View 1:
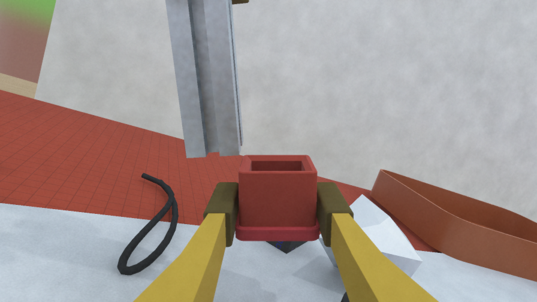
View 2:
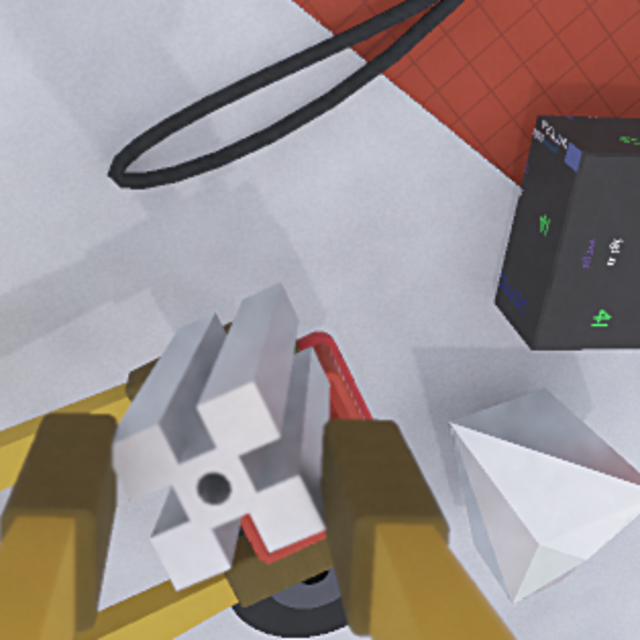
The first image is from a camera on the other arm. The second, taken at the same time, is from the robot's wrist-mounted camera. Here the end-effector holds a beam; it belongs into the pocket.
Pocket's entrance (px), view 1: [277, 162]
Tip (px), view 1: [216, 148]
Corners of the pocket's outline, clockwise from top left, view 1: [251, 156], [301, 156], [307, 169], [248, 169]
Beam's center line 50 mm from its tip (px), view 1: [202, 16]
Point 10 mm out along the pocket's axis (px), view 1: [277, 137]
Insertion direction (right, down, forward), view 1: [0.00, 0.98, 0.21]
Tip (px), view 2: [253, 356]
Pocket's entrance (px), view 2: [299, 469]
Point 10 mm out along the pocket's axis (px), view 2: [303, 488]
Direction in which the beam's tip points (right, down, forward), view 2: [0.11, -0.22, 0.97]
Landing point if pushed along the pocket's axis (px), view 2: [252, 349]
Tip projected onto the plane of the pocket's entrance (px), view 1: [217, 161]

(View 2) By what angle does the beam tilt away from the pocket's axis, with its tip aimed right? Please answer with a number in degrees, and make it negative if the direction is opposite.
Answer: 6

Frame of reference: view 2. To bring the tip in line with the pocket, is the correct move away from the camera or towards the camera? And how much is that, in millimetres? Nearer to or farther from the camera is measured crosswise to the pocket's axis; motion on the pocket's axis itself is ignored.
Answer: Away, 24.0 mm

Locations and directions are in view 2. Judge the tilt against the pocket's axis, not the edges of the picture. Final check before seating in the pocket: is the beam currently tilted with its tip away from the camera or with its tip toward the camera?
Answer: It is tilted with its tip 2° away from the camera.

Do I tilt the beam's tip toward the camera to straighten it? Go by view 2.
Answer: Yes.

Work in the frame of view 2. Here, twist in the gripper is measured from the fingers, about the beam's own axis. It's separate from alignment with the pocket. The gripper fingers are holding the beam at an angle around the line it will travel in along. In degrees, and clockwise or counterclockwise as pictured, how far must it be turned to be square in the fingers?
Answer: 27 degrees, clockwise

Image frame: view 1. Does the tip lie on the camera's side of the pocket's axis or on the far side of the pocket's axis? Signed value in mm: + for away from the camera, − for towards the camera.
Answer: 3.9

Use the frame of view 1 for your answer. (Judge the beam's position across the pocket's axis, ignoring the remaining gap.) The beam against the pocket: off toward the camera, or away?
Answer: away

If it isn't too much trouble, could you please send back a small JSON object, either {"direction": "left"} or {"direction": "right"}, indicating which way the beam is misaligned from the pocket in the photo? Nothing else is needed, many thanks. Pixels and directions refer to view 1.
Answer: {"direction": "left"}

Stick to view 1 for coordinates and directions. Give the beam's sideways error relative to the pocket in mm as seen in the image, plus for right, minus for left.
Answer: -24.1 mm
